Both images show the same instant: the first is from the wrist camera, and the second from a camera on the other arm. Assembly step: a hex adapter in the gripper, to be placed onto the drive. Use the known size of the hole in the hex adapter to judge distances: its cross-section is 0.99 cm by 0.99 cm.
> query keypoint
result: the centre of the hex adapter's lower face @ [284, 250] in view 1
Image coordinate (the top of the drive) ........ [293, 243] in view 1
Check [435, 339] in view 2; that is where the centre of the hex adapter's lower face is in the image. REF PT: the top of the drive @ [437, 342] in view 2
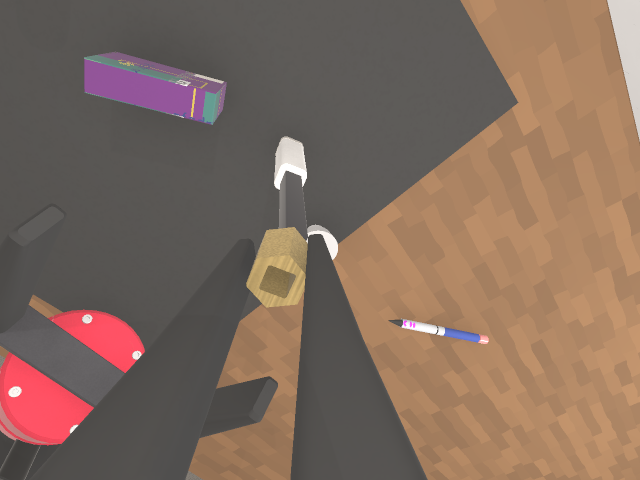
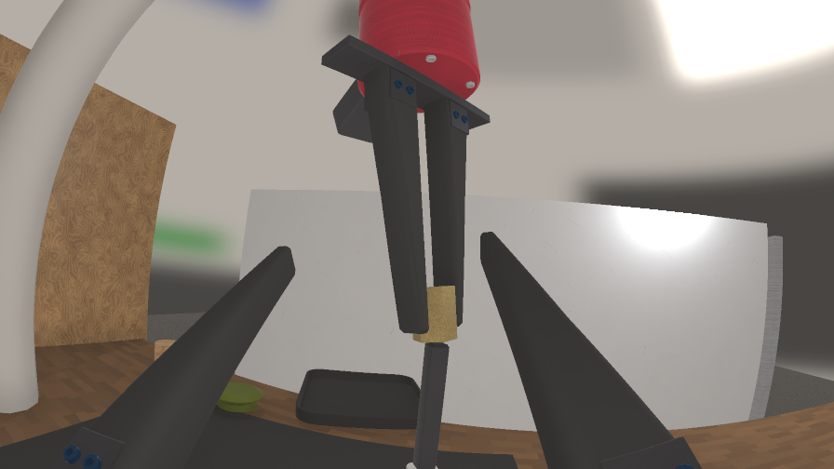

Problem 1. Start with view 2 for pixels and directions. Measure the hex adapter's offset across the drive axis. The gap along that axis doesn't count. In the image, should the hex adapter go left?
No

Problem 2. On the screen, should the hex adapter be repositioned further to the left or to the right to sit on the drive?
It should be repositioned further to the right.

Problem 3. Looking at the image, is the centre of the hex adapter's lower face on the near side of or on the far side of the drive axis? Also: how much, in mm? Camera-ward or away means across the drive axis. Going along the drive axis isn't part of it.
near side, 4 mm

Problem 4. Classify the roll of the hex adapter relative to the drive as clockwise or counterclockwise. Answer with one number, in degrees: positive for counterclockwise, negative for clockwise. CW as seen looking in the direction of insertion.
0

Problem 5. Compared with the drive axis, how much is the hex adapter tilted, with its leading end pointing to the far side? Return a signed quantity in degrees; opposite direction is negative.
-1

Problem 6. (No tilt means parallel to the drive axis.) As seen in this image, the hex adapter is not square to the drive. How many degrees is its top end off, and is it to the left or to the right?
8 degrees, to the left

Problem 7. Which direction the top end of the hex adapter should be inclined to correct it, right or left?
It should be inclined to the right.
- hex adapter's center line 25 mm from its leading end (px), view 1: [277, 281]
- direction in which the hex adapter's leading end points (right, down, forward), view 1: [0.00, -0.39, 0.92]
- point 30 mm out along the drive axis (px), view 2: [443, 282]
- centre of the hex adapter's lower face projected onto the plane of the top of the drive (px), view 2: [434, 343]
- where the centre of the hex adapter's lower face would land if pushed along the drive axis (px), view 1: [284, 247]
